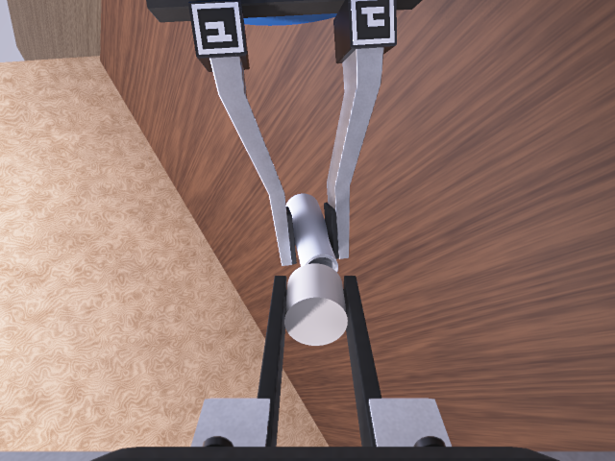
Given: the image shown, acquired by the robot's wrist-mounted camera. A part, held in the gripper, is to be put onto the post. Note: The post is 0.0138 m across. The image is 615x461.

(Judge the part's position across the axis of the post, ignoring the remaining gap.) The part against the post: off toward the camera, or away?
toward the camera

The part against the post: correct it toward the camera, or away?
away

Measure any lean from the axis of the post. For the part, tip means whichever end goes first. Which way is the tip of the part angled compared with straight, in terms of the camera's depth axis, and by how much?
Away from the camera, 4°

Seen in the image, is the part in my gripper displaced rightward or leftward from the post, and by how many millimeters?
Leftward, 4 mm

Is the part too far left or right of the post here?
left

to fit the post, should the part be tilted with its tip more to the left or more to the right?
left

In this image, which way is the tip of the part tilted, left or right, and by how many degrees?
Right, 8 degrees

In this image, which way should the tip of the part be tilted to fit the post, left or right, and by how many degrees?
Left, 8 degrees
